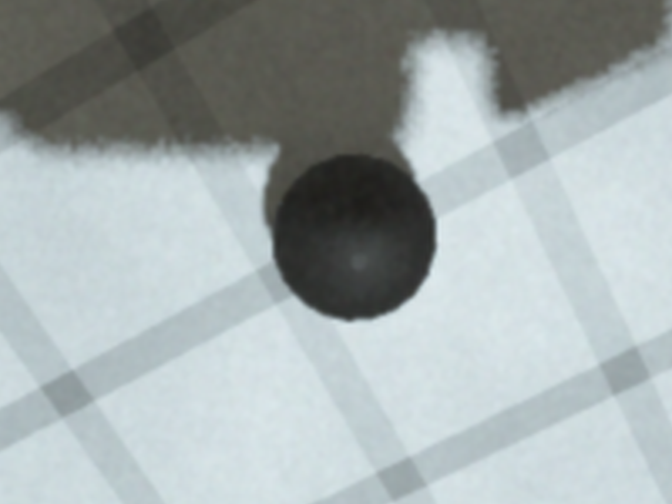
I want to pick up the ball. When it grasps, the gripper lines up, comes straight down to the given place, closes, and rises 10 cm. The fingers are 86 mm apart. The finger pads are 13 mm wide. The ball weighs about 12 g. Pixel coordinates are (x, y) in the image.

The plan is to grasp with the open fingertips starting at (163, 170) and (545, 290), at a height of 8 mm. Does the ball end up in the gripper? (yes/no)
yes
